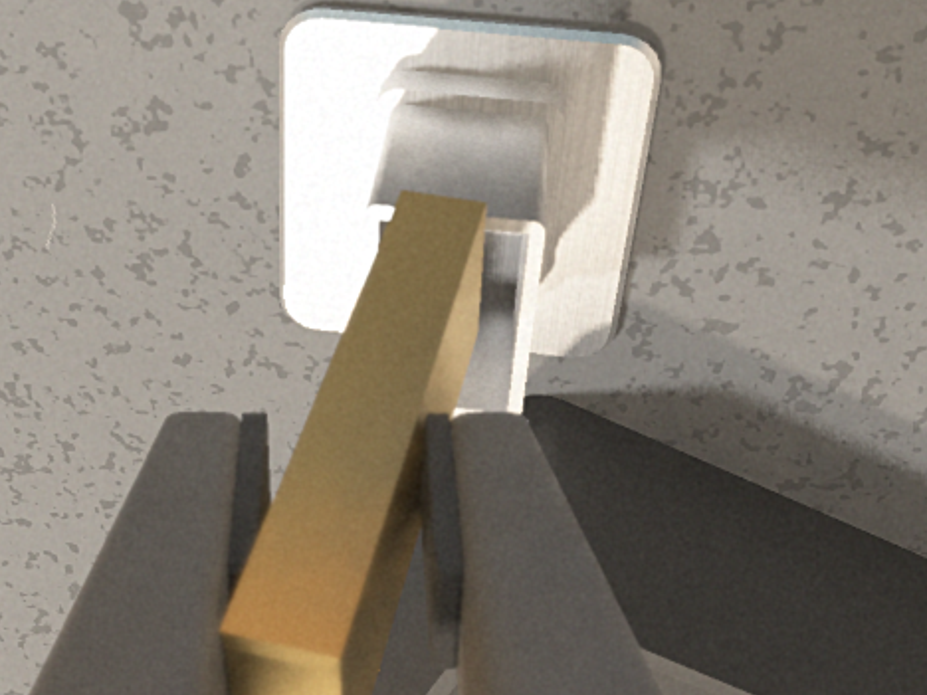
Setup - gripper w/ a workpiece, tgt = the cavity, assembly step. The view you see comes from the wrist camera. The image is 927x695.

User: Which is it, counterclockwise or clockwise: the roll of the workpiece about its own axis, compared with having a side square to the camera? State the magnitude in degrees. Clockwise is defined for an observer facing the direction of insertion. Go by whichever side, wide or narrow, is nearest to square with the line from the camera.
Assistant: 13° counterclockwise
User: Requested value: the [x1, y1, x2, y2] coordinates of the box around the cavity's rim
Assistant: [369, 218, 530, 414]
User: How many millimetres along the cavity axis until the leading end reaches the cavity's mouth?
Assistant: 3 mm
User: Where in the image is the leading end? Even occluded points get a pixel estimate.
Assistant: [442, 259]
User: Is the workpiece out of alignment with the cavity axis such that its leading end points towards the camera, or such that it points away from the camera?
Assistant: Towards
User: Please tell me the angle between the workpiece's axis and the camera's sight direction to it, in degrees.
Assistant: 40
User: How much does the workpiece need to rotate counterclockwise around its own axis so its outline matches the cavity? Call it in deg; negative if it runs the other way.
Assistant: -1
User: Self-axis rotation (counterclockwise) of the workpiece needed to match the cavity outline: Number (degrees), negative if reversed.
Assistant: -1
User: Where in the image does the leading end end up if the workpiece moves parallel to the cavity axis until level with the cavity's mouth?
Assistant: [444, 246]
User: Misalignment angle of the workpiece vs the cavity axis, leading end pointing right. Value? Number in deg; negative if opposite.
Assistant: 7
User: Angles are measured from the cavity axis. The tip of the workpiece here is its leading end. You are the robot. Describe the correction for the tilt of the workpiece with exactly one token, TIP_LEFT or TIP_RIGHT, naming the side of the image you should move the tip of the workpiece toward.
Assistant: TIP_LEFT
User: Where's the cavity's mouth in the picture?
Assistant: [445, 320]
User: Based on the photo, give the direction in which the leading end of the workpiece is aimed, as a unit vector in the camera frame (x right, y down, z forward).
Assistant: [0.26, -0.60, 0.75]
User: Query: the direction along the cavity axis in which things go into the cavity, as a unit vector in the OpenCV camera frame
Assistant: [0.14, -0.55, 0.82]
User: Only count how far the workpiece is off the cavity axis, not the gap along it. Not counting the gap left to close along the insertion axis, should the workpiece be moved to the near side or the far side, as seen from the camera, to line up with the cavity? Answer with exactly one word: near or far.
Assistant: far
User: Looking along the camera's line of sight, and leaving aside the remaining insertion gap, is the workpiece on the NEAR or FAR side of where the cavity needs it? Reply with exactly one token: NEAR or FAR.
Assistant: NEAR
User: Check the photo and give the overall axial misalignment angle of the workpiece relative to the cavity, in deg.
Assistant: 9
